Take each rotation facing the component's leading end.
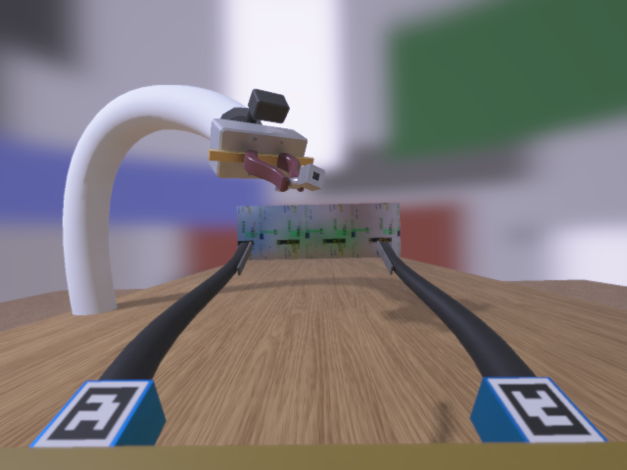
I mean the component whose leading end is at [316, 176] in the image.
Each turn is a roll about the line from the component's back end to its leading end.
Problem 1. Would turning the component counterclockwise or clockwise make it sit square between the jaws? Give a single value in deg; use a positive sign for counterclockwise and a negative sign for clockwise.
+18.8

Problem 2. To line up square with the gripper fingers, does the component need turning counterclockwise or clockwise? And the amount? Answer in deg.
18.8° counterclockwise
